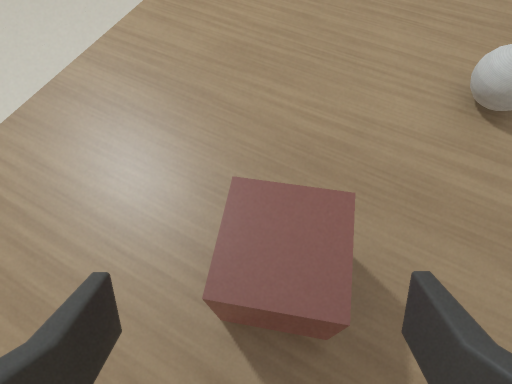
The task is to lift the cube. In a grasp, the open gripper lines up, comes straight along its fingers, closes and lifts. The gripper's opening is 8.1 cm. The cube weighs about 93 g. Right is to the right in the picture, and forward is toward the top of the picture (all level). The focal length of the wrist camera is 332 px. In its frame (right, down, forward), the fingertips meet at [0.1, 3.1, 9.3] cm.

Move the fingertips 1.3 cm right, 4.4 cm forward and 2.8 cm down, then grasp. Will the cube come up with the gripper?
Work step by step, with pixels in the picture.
Open fingertips: [195, 207] and [390, 205]
Their height above the table: 3.3 cm
Way in: clear.
The fingers overlap it by 3.5 cm from their tips.
Width at the pads: 5.1 cm
Once gripped, the pads press on it about 5° from head-on.
Weight: about 93 g
Center of mass: [282, 262]
The pads can hold that.
Answer: Yes

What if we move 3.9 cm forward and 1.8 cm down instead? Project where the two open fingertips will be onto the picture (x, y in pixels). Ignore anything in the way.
[155, 207] and [366, 205]

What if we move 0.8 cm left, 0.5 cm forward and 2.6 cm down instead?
[125, 302] and [352, 302]
